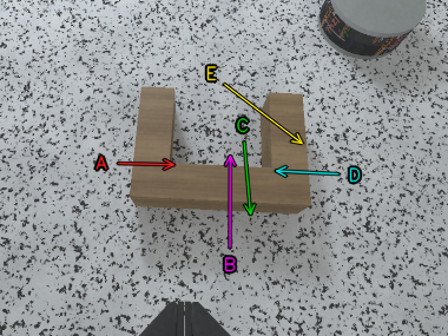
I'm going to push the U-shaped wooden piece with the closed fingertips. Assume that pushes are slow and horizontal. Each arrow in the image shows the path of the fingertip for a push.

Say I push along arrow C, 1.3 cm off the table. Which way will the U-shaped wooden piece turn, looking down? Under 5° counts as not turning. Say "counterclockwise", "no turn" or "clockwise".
clockwise
